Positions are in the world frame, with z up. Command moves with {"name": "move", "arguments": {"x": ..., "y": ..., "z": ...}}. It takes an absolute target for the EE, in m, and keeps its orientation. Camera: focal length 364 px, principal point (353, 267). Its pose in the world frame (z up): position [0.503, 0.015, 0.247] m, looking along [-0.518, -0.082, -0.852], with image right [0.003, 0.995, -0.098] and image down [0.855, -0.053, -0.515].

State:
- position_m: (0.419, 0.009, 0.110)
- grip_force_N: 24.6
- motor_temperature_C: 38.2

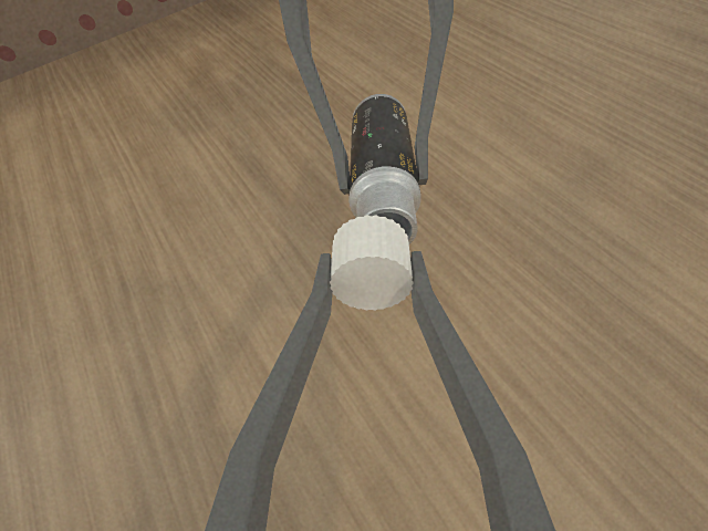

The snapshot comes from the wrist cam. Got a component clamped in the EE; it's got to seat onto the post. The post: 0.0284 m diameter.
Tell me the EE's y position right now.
0.009
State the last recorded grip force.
24.6 N
